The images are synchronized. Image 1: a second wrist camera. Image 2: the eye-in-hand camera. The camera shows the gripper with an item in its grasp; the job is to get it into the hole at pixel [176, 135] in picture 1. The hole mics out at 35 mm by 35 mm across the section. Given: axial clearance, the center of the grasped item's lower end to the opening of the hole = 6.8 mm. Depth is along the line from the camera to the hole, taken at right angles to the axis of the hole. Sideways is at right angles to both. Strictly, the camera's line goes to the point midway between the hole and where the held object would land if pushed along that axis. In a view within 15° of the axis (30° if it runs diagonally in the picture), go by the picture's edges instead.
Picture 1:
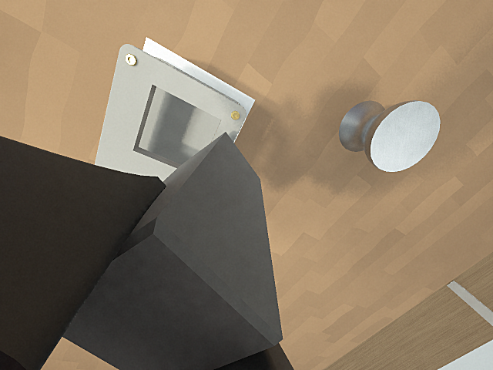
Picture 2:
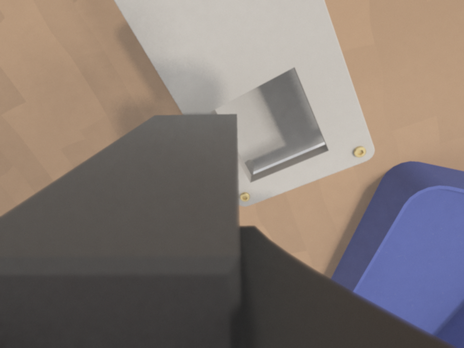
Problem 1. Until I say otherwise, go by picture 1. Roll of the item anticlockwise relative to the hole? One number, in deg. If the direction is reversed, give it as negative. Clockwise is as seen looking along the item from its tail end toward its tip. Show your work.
Across its tip, its midline runs from (204, 150) to (236, 191)
Matched to the hole, that would run from (196, 160) to (244, 183)
So it's rolled about 27° clockwise
Final answer: -27
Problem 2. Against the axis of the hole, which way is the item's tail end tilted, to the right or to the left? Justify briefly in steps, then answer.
Tip at (220, 171)
50 mm back along its center line: (198, 225)
If it were straight, that would be at (218, 232)
The difference has a component of 20.4 px to the left
At about 3.21 px/mm, that's 20.4 / 3.21 = 6.4 mm
Its tail end leans asin(6.4 / 50) = 7° that way, so its tip points to the right
Final answer: Left
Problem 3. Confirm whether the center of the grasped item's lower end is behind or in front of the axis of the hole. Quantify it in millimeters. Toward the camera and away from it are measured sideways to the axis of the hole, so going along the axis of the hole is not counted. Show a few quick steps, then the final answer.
Picture 1: tip at (220, 171), hole at (176, 135)
Picture 2: tip at (198, 152), hole at (269, 131)
Let g be the gap along the axis, d the offset away from picture 1's camera, and s the offset to the right in picture 1
s ≈ 27.8 mm
In picture 1 it looks -2.6 mm out along the axis: 0.31 g + 0.87 d - 0.39 s = -2.6
In picture 2 it looks 7.4 mm out along the axis: 0.3 g - 0.86 d + 0.42 s = 7.4
Solving: g = 6.4 mm, d = 7.2 mm
Final answer: Behind, 7.2 mm
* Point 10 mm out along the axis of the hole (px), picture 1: (172, 139)
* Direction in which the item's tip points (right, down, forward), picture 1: [0.01, -0.39, 0.92]
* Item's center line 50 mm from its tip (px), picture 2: (169, 224)
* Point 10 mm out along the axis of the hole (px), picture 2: (270, 139)
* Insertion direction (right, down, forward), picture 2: [0.12, -0.45, 0.89]
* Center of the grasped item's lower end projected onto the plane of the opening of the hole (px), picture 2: (202, 146)
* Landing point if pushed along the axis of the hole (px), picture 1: (221, 167)
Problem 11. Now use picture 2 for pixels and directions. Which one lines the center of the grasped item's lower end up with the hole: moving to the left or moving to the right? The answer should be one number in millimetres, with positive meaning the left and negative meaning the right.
-24.0
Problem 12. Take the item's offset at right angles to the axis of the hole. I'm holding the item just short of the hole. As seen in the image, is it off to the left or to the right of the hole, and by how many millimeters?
To the left, 24.0 mm
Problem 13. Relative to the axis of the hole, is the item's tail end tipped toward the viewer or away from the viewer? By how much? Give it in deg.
Toward, 5°
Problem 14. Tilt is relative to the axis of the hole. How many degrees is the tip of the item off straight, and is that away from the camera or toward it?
5°, away from the camera
